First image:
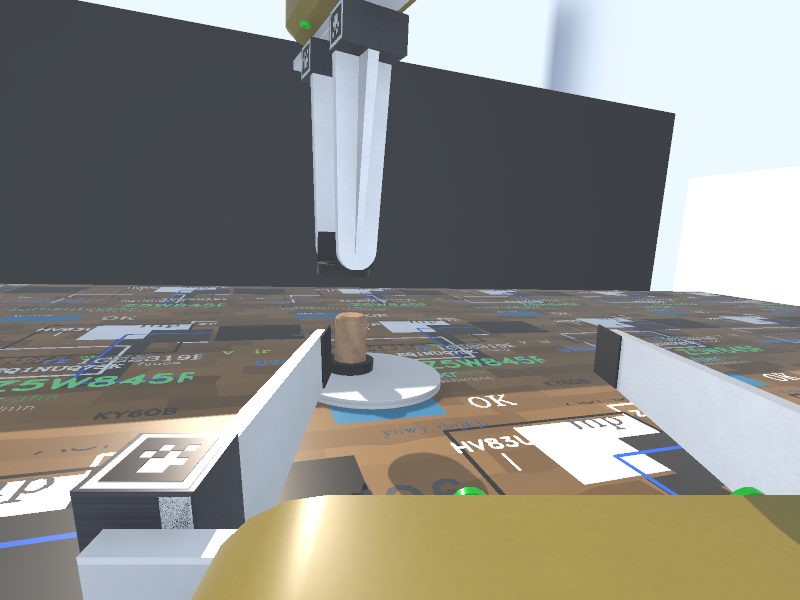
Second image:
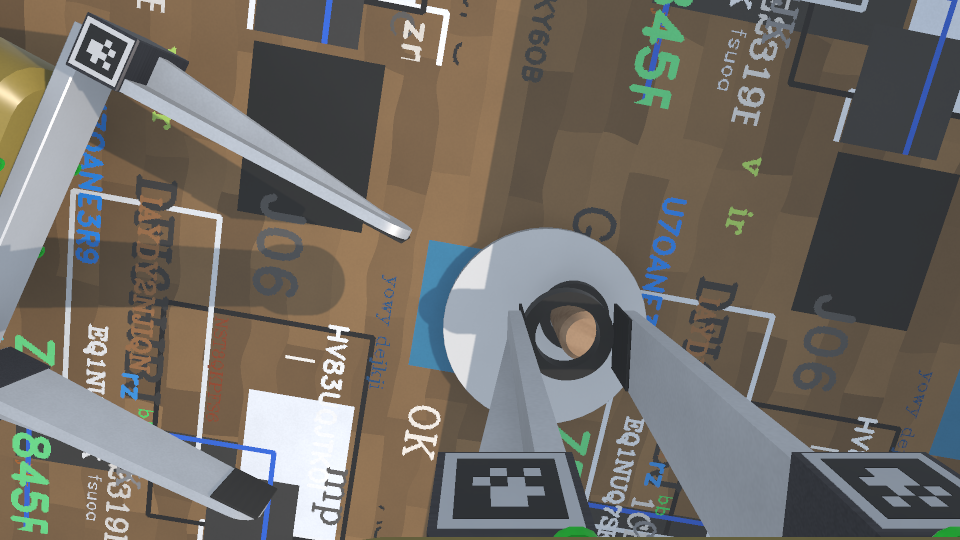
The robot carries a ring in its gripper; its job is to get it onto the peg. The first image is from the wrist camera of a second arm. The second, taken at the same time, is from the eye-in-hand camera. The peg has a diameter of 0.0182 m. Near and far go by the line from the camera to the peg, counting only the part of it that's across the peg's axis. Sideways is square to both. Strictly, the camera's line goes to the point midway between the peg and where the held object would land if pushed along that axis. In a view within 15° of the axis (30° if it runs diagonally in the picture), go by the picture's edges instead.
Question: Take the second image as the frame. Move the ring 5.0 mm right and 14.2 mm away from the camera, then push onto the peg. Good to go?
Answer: Yes. It's already straight, so go ahead.
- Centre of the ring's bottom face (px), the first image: (343, 274)
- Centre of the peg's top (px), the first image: (351, 314)
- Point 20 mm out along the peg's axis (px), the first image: (352, 279)
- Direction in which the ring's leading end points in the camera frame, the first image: [-0.05, 0.99, 0.15]
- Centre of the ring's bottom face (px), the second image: (564, 330)
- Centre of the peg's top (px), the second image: (586, 338)
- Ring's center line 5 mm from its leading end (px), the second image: (567, 336)
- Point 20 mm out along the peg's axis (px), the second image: (598, 358)
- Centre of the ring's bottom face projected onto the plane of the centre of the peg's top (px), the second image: (554, 309)
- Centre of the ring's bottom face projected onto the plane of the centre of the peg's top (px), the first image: (341, 319)
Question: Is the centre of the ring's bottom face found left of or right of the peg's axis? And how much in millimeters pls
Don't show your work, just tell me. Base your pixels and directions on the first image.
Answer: Left, 5.2 mm
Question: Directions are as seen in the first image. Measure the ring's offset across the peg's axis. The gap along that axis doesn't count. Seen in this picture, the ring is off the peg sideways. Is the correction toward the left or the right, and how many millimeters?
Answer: Toward the right, 5.2 mm
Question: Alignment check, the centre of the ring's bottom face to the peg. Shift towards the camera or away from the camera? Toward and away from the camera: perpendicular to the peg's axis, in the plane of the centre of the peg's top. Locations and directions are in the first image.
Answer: Away
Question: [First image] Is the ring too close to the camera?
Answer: Yes.
